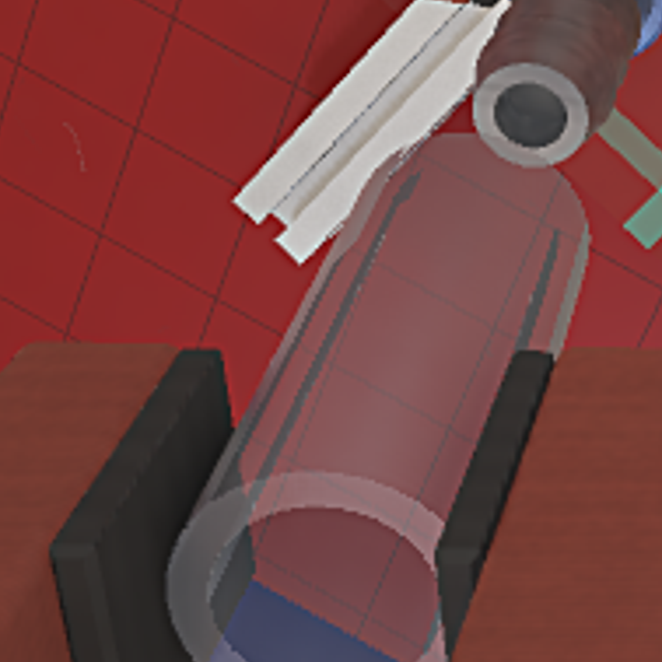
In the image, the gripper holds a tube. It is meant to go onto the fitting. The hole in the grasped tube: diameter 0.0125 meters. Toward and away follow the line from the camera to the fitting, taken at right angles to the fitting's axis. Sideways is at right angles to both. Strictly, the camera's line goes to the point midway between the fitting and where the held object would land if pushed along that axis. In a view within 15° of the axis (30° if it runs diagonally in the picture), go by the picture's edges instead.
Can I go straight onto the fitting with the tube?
Yes. It's lined up and straight, so guide it straight on.
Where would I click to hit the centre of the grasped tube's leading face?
(472, 234)
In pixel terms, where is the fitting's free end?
(530, 115)
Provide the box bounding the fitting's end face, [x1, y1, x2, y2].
[472, 63, 587, 166]
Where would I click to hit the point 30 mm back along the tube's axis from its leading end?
(370, 490)
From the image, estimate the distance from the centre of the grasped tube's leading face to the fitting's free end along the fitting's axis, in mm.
19.3 mm
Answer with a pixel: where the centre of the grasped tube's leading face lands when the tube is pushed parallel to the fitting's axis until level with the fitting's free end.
(530, 114)
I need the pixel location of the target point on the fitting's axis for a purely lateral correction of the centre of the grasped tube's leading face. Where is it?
(473, 236)
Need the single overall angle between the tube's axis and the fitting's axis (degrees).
3°
